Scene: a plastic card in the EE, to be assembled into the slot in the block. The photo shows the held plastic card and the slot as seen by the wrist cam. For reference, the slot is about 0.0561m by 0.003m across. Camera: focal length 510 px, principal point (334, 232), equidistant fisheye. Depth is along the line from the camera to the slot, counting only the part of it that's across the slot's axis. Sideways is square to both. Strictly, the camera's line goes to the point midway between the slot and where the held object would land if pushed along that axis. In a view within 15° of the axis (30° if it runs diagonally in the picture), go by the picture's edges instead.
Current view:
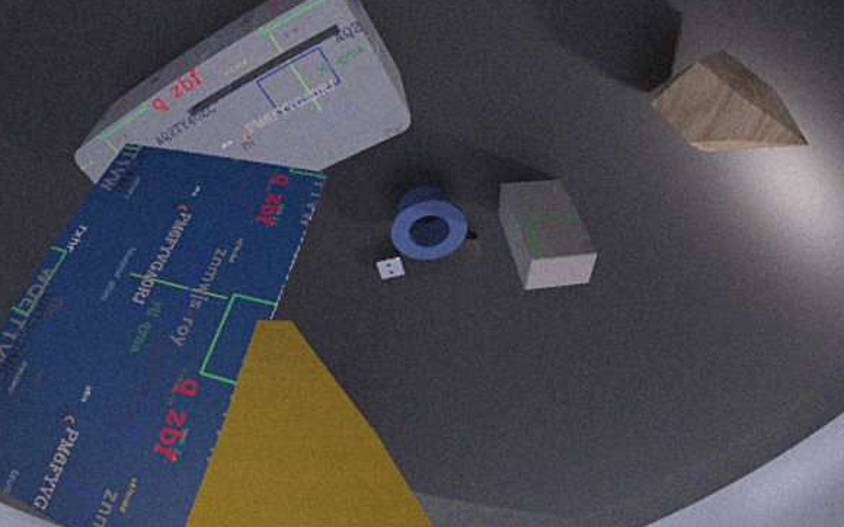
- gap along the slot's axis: 45 mm
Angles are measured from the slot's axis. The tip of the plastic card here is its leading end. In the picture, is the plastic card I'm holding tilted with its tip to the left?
No
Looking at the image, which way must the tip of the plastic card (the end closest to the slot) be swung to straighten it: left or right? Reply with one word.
left
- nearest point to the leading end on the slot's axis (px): (233, 146)
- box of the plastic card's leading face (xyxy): [131, 143, 321, 174]
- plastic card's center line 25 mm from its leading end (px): (172, 234)
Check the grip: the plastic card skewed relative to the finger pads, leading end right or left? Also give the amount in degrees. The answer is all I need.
15° right
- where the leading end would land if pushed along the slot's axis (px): (247, 80)
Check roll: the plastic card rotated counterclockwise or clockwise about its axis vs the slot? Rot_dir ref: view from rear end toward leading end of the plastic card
clockwise
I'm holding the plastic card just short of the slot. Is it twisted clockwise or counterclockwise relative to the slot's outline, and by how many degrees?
Clockwise, 30 degrees.
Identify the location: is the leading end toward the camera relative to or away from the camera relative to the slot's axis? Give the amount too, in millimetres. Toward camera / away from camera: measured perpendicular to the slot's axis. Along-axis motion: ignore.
4 mm away
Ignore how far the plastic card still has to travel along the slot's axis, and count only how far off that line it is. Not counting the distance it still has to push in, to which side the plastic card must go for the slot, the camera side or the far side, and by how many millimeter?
To the camera side, 4 mm.
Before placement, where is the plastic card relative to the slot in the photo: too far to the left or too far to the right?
It's too far to the left.
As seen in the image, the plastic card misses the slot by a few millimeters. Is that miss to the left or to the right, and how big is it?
To the left, 3 mm
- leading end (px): (218, 156)
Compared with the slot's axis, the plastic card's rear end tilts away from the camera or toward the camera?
away
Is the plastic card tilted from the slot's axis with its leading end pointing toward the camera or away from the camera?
toward
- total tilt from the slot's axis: 17°
